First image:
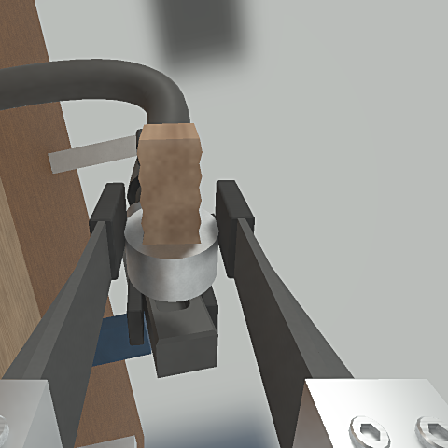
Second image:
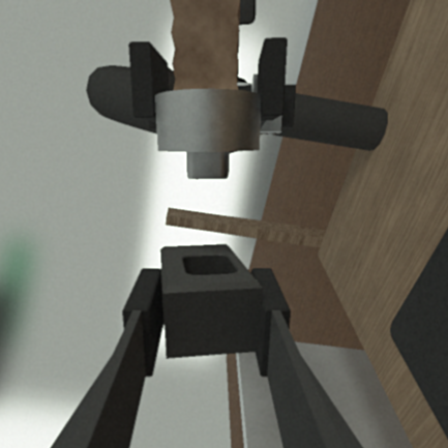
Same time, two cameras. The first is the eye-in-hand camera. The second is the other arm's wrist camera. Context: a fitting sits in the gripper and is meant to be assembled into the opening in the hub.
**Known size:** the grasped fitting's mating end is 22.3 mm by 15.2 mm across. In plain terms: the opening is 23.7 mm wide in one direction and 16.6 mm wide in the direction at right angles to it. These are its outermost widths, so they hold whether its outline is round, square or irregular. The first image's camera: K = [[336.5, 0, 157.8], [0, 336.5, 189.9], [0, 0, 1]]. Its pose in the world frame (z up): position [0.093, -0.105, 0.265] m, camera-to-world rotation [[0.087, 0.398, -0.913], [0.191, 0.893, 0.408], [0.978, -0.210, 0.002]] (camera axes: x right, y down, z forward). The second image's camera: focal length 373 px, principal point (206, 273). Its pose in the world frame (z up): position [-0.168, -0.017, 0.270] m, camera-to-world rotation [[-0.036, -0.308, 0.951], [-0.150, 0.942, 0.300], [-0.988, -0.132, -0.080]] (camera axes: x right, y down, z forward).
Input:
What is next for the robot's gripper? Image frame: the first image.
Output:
Twist the fitting 12 degrees counterclockwise, as seen from its tail end. Move the fitting 1.2 mm left and 24.0 mm to the far side. Then guide it straight in.
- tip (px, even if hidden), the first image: (172, 282)
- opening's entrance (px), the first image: (170, 294)
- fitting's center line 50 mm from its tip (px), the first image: (169, 172)
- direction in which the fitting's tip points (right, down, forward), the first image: [0.03, 0.92, 0.38]
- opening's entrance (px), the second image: (208, 263)
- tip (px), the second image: (209, 177)
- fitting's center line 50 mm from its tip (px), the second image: (208, 23)
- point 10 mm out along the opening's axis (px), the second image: (208, 234)
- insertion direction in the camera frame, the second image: [0.01, 0.95, 0.31]
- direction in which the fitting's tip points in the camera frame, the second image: [0.01, 0.94, 0.33]
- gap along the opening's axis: 27.1 mm
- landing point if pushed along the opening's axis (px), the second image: (209, 246)
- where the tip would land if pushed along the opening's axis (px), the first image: (173, 329)
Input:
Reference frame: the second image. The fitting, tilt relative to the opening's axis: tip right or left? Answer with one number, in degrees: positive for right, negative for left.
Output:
0
